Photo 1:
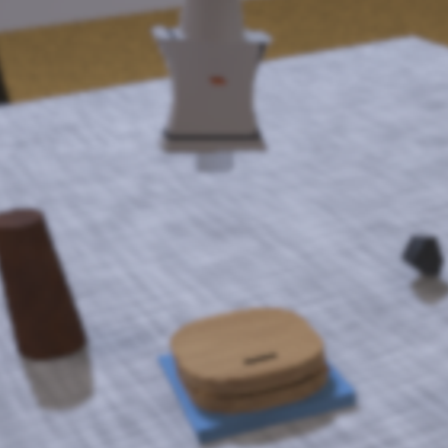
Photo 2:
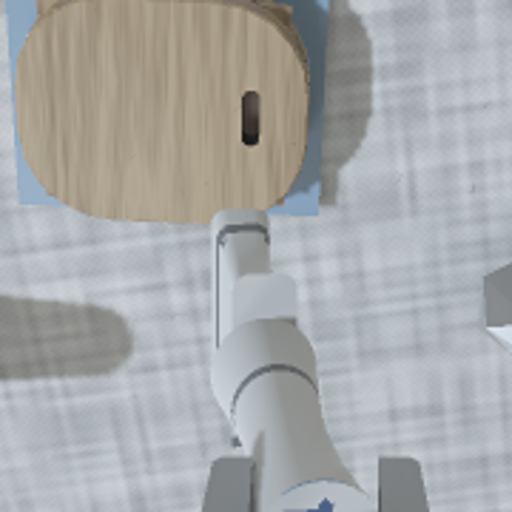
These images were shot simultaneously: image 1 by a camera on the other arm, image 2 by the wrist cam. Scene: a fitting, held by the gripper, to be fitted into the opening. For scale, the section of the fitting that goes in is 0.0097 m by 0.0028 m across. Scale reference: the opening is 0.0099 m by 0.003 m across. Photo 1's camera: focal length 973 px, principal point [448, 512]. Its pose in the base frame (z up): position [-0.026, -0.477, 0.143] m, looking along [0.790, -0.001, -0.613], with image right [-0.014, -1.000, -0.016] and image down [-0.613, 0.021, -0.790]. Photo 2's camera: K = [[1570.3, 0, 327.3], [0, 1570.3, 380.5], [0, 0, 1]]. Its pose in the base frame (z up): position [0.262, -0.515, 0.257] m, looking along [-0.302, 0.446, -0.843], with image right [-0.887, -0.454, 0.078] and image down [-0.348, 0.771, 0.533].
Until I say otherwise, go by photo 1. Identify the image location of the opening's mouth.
[260, 358]

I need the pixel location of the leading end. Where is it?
[213, 170]

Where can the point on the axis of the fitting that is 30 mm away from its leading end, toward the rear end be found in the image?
[212, 37]

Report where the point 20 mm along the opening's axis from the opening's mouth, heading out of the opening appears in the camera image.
[248, 288]

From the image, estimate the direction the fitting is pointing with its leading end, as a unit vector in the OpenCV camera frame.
[-0.14, 0.77, 0.62]

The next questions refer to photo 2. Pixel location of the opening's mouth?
[250, 118]

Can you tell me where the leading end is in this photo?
[235, 284]

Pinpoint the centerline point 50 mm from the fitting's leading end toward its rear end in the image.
[286, 443]

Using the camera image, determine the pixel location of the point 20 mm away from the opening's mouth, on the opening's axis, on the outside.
[245, 168]

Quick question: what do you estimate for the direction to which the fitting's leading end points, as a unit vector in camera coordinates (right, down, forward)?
[-0.17, -0.41, 0.90]

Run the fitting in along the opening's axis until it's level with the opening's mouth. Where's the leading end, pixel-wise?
[250, 138]

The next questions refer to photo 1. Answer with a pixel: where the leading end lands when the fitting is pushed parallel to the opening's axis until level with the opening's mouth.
[247, 361]

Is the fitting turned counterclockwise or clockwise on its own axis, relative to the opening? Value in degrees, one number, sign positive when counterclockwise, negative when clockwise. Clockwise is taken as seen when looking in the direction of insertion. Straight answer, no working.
1

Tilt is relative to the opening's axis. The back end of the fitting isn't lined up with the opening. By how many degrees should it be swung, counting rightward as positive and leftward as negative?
-10°

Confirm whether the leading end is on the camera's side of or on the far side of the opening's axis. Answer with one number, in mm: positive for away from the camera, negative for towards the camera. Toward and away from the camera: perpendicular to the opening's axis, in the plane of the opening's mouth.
-0.7

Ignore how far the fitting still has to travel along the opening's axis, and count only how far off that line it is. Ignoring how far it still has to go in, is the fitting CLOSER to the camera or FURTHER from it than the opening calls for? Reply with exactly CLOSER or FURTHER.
CLOSER

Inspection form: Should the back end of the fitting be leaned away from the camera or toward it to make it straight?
The back end should be leaned 8° away from the camera.

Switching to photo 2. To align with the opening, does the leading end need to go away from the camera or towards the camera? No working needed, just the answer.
Towards
